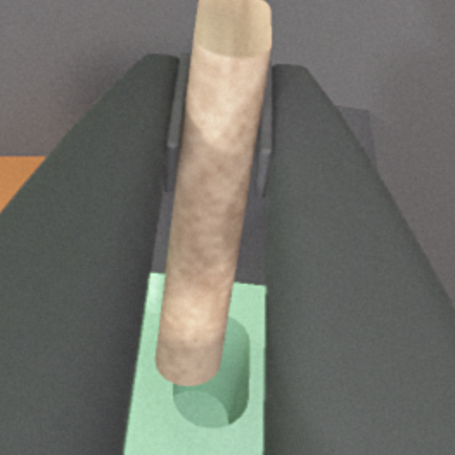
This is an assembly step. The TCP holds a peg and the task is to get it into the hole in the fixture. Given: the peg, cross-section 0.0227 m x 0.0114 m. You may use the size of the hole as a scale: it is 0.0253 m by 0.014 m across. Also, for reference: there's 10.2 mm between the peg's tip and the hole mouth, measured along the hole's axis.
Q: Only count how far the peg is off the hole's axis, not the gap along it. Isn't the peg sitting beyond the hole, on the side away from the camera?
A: No
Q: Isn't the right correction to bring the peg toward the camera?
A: No
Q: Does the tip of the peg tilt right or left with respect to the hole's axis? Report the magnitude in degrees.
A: 4° right
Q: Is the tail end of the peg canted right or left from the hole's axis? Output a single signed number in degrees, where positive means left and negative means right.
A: 4
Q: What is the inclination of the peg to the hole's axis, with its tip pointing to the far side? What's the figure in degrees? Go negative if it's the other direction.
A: -5
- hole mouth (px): (212, 366)
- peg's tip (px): (190, 334)
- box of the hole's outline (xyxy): [172, 312, 250, 427]
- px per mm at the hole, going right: 5.3
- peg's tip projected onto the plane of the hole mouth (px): (181, 372)
